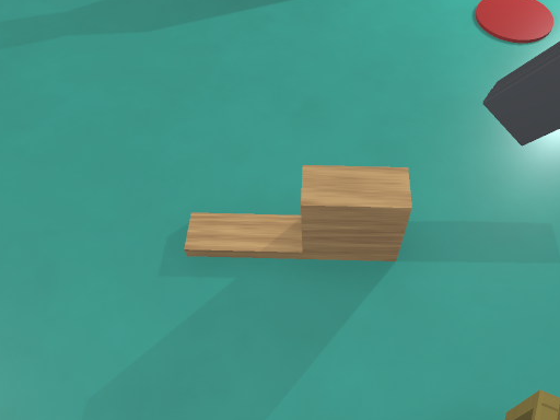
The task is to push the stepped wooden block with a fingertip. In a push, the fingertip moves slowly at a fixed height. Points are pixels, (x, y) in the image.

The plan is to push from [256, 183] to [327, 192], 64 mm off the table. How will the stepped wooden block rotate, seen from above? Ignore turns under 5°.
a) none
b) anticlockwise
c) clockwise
a

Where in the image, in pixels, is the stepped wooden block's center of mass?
[335, 219]

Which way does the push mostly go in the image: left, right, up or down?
right
